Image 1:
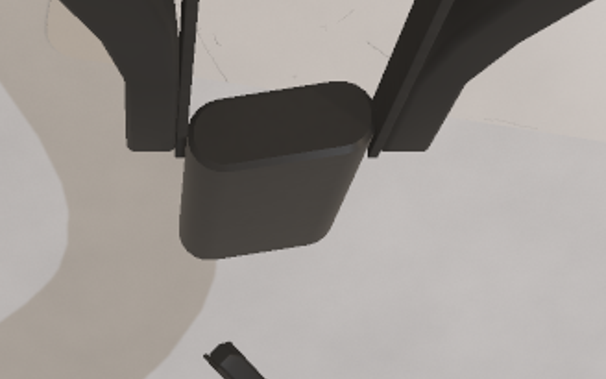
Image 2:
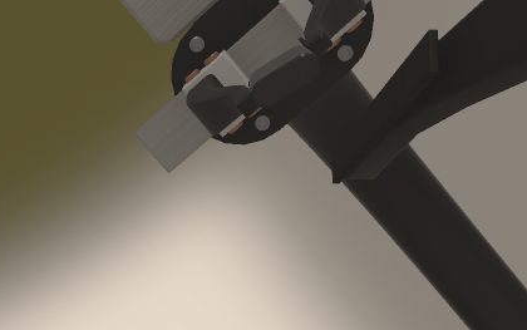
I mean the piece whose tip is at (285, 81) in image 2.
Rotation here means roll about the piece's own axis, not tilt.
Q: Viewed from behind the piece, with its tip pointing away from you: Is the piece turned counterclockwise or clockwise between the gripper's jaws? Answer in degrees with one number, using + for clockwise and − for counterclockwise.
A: -9

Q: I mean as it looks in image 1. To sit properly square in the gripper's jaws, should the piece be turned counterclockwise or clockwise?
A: Clockwise

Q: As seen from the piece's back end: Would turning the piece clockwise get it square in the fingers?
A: Yes

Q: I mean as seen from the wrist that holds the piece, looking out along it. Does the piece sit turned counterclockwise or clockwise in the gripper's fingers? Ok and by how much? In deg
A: Counterclockwise, 9 deg
